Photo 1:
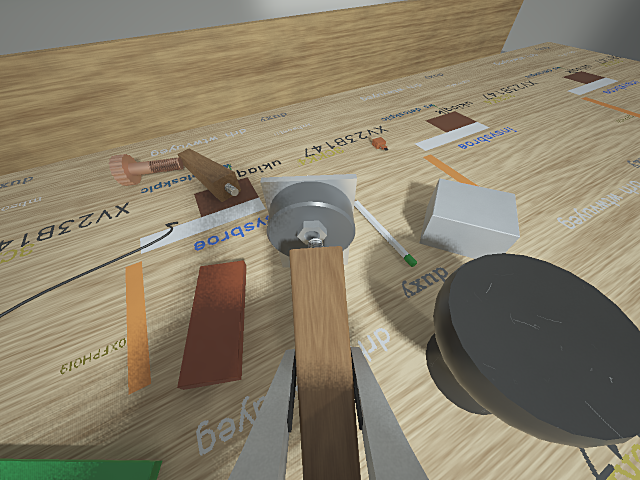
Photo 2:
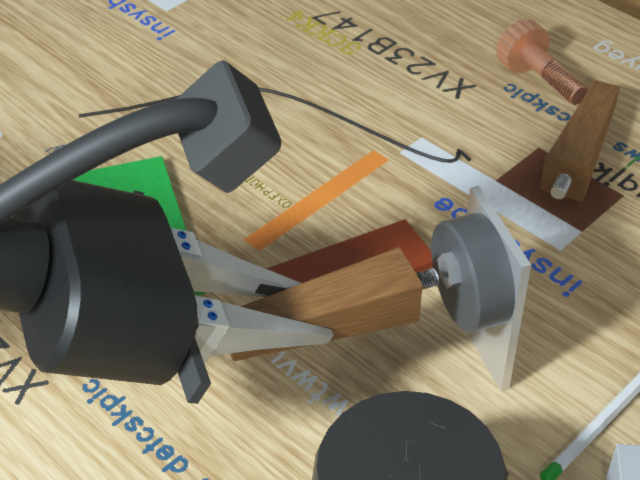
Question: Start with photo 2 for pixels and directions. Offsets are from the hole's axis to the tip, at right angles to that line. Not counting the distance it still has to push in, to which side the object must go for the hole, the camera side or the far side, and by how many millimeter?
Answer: To the far side, 2 mm.
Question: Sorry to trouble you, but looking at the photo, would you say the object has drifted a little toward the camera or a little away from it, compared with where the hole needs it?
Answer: toward
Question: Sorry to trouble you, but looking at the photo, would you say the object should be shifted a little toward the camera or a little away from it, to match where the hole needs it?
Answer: away
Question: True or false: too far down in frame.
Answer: True
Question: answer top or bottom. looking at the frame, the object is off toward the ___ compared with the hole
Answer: bottom
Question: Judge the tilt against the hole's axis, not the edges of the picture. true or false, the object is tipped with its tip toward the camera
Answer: false
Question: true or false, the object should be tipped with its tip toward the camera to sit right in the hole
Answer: true
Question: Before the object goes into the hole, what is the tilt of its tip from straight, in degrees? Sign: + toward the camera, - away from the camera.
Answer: -1.8°
